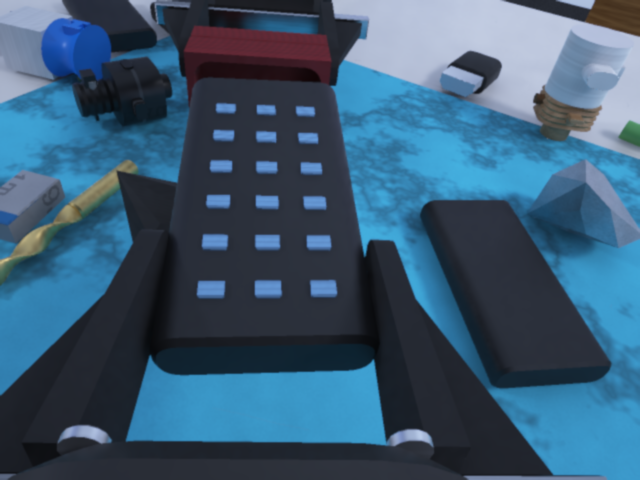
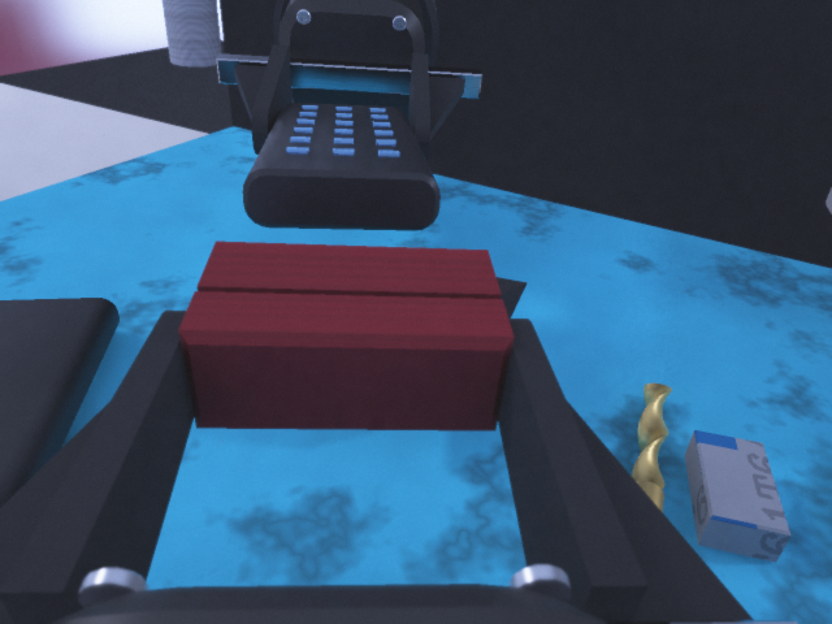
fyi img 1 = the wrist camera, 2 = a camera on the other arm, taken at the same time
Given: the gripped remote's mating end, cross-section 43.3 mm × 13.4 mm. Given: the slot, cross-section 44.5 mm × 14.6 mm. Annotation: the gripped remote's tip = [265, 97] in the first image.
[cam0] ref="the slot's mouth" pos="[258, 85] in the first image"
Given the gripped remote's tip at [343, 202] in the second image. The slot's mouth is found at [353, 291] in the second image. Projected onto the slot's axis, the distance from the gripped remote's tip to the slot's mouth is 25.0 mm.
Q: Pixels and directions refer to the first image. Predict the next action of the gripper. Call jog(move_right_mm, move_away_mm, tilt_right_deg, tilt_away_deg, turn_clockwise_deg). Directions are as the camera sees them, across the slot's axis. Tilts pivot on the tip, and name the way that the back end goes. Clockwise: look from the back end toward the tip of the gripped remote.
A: jog(-2.6, 7.1, -3, -8, 0)

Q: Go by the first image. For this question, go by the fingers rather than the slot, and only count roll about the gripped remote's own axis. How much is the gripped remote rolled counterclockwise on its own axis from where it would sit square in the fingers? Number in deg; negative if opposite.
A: 0

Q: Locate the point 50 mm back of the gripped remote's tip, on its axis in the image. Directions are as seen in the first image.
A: [266, 214]

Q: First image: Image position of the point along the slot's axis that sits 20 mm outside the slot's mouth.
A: [256, 110]

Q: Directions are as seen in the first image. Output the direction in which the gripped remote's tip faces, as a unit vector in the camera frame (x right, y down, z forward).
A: [-0.08, -0.76, 0.65]

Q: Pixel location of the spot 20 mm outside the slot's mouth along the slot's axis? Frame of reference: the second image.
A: [356, 241]

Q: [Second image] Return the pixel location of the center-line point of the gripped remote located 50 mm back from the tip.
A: [343, 150]

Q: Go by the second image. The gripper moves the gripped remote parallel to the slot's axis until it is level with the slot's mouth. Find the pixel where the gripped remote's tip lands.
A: [337, 260]

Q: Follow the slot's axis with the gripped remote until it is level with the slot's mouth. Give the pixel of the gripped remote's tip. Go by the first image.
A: [267, 66]

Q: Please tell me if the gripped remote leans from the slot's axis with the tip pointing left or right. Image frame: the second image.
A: Right

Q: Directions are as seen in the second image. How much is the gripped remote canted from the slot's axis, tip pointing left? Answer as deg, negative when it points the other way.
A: -2

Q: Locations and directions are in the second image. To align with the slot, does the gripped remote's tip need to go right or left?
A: Right

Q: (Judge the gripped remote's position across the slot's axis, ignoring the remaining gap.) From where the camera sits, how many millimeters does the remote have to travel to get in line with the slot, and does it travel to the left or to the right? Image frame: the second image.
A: 3.4 mm, to the right
